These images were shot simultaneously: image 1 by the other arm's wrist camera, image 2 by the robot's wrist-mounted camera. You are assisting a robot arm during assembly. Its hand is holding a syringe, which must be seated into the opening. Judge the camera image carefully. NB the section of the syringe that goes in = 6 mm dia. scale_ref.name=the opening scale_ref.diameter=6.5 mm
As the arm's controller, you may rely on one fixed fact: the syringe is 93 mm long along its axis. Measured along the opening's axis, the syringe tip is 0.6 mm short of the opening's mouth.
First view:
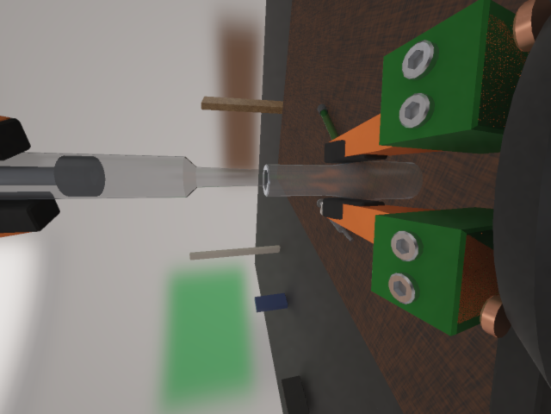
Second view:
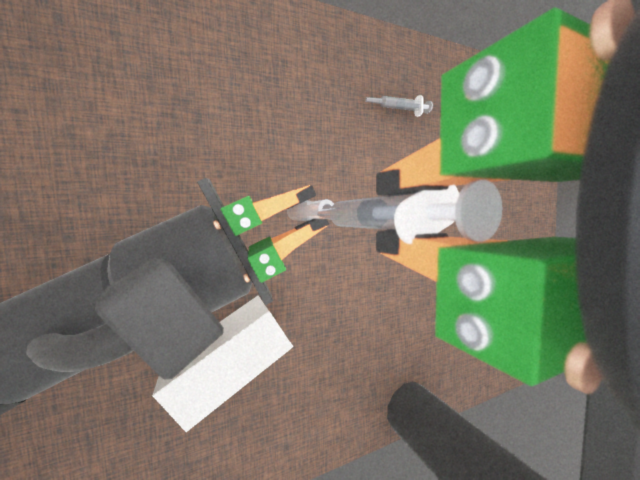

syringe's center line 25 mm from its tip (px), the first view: (180, 177)
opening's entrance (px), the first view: (265, 180)
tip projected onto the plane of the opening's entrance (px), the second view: (320, 214)

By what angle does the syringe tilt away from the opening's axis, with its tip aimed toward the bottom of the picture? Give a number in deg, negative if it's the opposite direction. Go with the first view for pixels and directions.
0
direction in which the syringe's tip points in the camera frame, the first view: [0.97, -0.02, 0.23]
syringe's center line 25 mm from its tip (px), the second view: (342, 213)
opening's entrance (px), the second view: (327, 209)
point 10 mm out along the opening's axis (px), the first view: (234, 180)

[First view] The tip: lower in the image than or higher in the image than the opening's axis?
higher

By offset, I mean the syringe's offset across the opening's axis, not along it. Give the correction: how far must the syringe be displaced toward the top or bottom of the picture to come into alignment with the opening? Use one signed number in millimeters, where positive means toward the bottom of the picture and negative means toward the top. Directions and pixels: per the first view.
+0.8 mm

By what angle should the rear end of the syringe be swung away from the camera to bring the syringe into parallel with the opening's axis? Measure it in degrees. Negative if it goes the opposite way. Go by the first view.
0
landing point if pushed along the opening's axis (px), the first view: (268, 177)

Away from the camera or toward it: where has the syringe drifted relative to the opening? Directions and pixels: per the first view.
Toward it
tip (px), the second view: (321, 214)
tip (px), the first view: (266, 177)
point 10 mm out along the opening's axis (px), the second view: (335, 208)

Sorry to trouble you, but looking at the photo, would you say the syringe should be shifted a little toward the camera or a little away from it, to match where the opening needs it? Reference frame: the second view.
away

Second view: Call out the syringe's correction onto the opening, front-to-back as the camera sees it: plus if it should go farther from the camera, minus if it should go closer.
+4.1 mm
